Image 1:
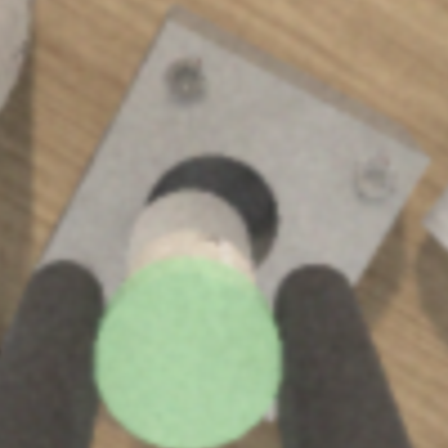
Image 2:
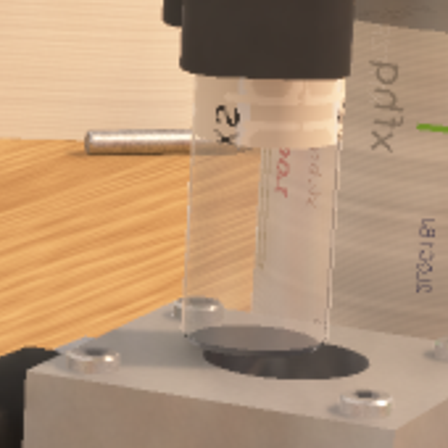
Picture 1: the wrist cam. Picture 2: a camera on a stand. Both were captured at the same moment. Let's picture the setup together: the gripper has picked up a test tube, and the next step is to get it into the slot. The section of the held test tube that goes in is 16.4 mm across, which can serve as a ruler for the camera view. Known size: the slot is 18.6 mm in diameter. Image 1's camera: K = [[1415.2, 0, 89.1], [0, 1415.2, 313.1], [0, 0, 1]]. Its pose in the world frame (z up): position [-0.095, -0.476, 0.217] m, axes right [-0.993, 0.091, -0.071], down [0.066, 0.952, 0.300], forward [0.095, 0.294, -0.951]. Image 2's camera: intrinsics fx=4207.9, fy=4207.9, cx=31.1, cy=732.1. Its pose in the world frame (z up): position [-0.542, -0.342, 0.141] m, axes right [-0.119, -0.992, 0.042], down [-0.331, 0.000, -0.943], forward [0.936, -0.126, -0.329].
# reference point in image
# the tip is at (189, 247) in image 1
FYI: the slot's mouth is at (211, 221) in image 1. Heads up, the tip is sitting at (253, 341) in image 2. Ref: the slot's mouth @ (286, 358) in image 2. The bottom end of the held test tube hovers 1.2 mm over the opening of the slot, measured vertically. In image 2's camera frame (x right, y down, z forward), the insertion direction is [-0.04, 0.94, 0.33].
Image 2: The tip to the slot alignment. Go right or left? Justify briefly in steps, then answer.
Tip at (253, 341), slot at (286, 358)
Gap along the axis ≈ 1.2 mm
Pushed straight in, it lands at (253, 351)
Its miss has a component of 33.2 px left
Scale that way ≈ 8.98 px/mm
Offset = 33.2 / 8.98 = 3.7 mm
=> Right

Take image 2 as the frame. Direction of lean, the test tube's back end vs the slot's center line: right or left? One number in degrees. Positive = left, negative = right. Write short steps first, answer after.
Tip at (253, 341)
20 mm back along its center line: (264, 164)
If it were straight, that would be at (264, 164)
The difference has a component of 0.0 px left
At about 9.08 px/mm, that's 0.0 / 9.08 = 0.0 mm
Its back end leans asin(0.0 / 20) = 0° that way
=> 0

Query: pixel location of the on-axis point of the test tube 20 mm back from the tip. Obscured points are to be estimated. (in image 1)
(188, 288)

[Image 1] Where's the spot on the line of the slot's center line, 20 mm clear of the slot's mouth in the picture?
(212, 259)

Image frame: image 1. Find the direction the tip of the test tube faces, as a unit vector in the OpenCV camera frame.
[0.07, -0.30, 0.95]

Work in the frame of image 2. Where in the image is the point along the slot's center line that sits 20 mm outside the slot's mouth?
(297, 181)

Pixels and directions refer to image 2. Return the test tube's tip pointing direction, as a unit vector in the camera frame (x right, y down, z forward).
[-0.04, 0.94, 0.33]

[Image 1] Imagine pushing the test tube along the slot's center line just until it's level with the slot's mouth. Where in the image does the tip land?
(189, 245)
